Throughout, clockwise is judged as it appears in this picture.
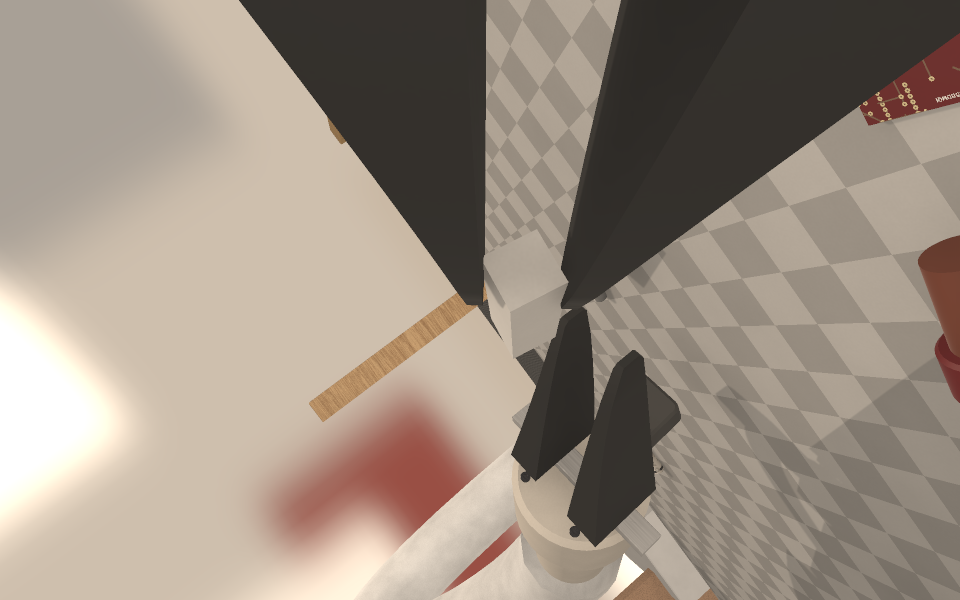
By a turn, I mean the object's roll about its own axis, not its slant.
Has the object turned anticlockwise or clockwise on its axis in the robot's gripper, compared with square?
Anticlockwise
